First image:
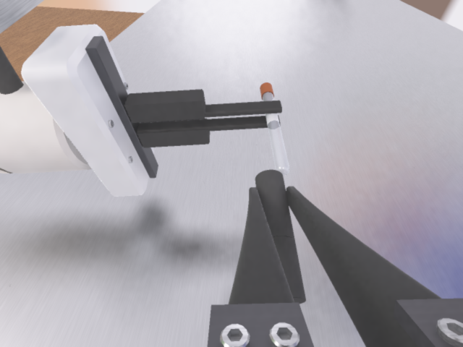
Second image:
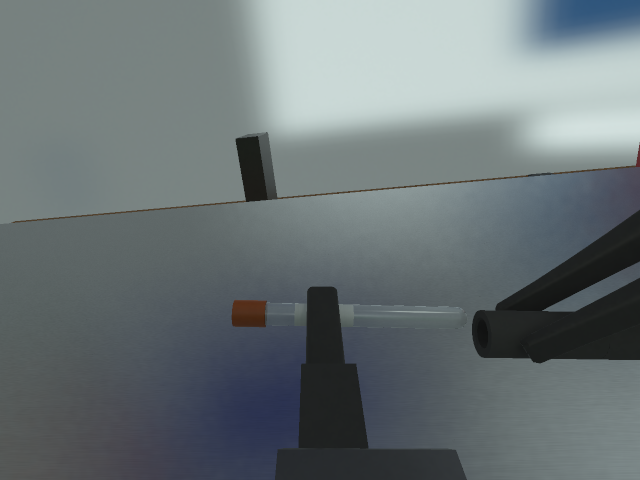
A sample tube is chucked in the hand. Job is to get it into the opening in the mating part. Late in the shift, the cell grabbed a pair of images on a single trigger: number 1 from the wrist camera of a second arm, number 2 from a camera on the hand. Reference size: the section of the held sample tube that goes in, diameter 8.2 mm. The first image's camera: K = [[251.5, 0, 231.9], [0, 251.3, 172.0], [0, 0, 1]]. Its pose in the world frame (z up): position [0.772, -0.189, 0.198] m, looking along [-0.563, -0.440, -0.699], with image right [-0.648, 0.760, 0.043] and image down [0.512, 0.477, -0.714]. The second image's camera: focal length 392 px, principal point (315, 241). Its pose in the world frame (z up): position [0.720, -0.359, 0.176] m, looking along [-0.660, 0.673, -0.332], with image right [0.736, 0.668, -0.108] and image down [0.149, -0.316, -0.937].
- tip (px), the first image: (283, 174)
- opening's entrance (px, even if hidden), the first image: (269, 178)
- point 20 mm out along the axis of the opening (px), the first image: (265, 153)
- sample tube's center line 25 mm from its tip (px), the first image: (277, 143)
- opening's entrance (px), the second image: (481, 333)
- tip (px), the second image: (466, 318)
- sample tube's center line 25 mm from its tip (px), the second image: (400, 316)
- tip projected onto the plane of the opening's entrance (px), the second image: (472, 318)
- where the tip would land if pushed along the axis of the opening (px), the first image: (284, 177)
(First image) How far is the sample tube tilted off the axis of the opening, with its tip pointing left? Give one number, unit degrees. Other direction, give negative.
-0.8
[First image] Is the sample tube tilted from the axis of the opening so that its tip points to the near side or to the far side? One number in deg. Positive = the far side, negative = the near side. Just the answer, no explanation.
1.3
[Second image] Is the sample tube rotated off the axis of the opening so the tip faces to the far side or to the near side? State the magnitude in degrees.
1.5 degrees to the far side
